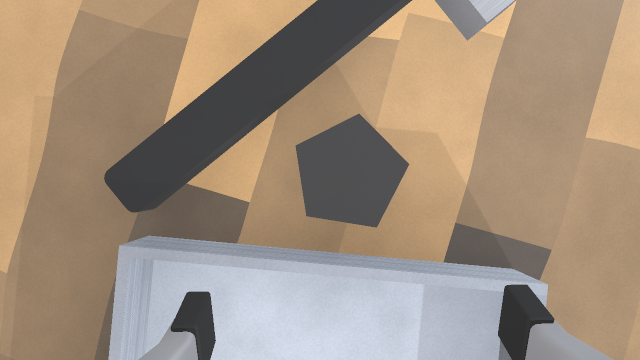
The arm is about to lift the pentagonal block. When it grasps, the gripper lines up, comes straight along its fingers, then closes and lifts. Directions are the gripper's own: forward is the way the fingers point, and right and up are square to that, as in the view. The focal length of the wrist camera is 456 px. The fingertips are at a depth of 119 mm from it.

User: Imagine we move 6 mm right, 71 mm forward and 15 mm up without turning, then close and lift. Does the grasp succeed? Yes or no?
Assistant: Yes
